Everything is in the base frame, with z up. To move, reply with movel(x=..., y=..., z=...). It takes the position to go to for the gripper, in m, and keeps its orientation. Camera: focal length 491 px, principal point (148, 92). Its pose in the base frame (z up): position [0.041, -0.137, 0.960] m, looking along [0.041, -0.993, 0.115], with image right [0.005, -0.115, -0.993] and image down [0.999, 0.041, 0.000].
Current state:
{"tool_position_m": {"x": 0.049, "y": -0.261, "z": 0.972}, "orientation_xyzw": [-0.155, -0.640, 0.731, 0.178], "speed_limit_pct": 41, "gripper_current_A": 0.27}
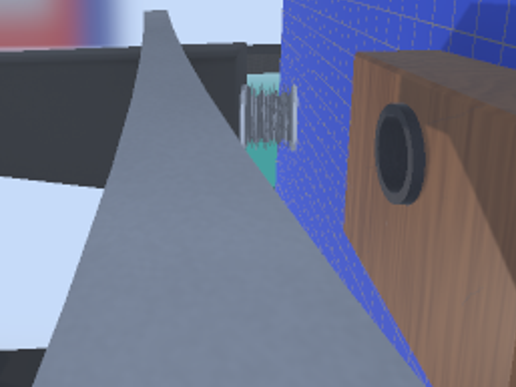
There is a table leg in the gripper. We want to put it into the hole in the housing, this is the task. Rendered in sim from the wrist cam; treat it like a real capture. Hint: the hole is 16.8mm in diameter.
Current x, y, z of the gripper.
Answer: {"x": 0.049, "y": -0.261, "z": 0.972}
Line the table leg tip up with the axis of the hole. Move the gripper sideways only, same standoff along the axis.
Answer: movel(x=0.056, y=-0.255, z=0.972)
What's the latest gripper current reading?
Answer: 0.27 A
